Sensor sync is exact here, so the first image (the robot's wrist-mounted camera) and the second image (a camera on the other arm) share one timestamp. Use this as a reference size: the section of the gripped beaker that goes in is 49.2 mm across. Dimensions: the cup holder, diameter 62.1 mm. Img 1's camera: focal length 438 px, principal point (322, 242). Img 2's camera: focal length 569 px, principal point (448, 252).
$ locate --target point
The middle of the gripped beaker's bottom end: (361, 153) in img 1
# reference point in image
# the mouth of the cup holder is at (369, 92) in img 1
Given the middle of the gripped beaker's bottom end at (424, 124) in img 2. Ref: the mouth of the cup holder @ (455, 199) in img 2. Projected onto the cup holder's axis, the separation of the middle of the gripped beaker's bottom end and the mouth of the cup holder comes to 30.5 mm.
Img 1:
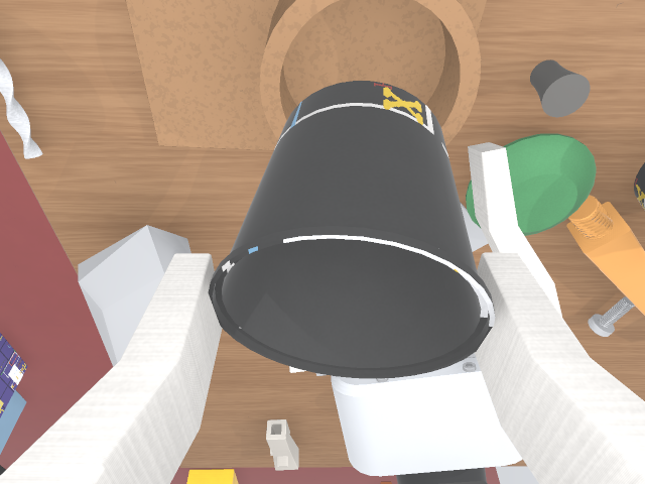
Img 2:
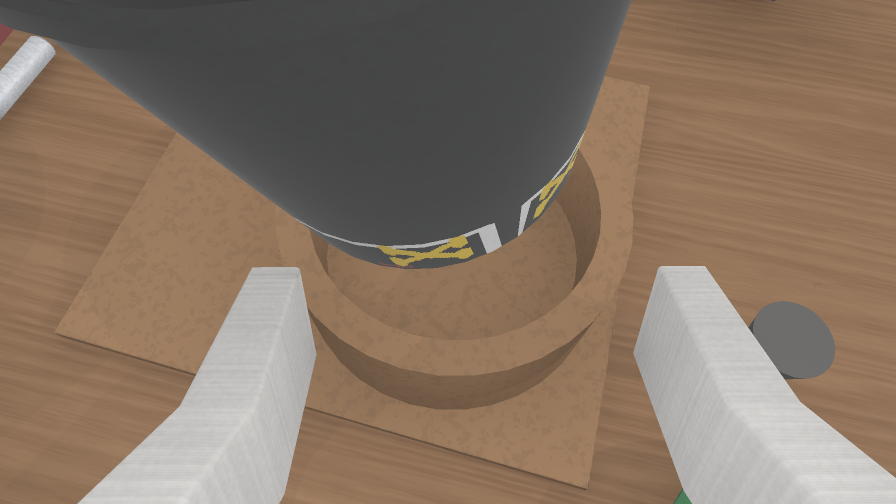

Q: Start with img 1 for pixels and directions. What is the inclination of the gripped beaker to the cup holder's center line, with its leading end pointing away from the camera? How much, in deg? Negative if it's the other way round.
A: -6.4

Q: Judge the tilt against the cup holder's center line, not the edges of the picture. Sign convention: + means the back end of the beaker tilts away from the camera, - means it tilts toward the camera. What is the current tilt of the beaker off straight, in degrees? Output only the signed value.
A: +6.4

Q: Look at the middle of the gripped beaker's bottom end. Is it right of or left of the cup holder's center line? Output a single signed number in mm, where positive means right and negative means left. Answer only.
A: -6

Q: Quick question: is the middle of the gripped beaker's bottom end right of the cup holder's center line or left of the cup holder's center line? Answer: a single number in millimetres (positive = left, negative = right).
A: 6

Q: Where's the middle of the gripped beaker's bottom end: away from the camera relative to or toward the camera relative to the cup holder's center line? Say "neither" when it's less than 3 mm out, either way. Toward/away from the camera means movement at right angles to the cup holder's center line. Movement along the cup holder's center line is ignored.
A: away

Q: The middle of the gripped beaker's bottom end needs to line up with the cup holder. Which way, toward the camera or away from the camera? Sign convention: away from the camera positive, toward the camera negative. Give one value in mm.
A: -5

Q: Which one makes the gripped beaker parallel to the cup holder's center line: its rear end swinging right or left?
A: right
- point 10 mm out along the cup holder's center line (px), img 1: (371, 105)
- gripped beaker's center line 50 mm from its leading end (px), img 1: (349, 293)
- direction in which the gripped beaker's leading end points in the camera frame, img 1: [0.11, -0.78, 0.62]
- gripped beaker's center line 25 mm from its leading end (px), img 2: (389, 10)
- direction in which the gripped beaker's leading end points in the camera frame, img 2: [0.13, 0.34, 0.93]
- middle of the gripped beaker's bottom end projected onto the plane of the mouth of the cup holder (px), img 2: (427, 218)
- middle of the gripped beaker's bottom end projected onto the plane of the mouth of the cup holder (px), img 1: (354, 107)
